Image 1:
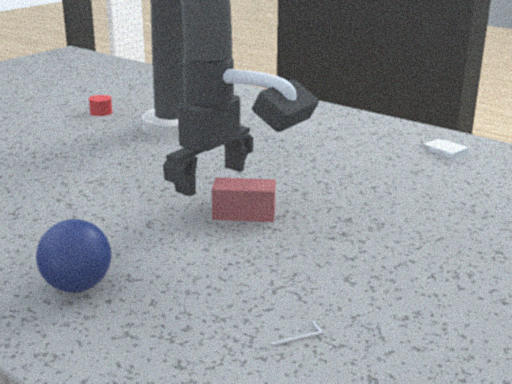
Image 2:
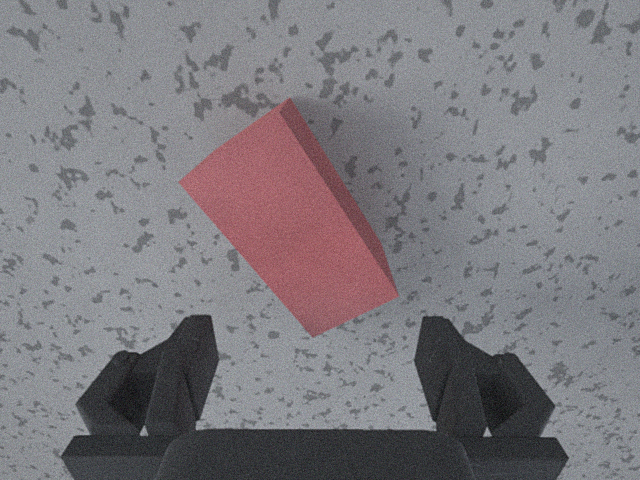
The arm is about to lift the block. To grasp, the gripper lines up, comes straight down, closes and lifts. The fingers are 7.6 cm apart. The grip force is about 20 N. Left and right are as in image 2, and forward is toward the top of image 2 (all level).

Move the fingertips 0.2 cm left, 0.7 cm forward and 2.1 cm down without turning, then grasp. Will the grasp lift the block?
No.

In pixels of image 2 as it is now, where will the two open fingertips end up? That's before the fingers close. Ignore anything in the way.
(222, 288) and (402, 290)

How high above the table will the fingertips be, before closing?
1.1 cm

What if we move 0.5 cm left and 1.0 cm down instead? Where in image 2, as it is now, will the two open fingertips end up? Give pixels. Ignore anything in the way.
(210, 320) and (399, 322)

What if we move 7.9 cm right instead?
(426, 338) and (627, 339)
